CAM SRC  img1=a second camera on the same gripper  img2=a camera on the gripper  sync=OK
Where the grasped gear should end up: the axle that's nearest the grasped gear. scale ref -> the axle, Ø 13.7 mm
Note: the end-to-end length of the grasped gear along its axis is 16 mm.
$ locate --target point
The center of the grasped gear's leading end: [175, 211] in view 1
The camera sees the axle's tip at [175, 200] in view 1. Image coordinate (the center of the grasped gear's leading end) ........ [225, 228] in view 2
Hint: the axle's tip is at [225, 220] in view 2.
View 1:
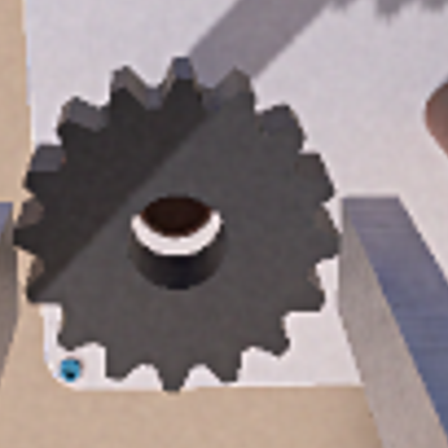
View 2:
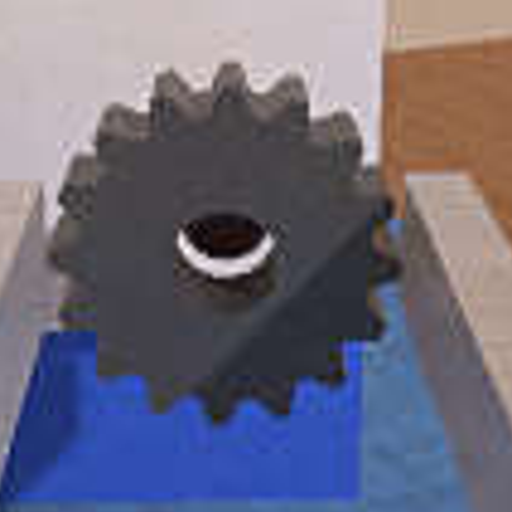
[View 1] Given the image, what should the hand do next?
It's lined up and straight, so push it straight on.
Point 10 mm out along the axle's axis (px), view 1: [176, 218]
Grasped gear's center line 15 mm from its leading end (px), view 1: [177, 241]
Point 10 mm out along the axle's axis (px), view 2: [225, 241]
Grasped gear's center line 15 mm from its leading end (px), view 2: [224, 262]
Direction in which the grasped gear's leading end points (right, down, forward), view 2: [0.01, -0.40, 0.91]
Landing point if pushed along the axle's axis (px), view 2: [225, 217]
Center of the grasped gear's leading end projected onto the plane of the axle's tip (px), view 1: [175, 202]
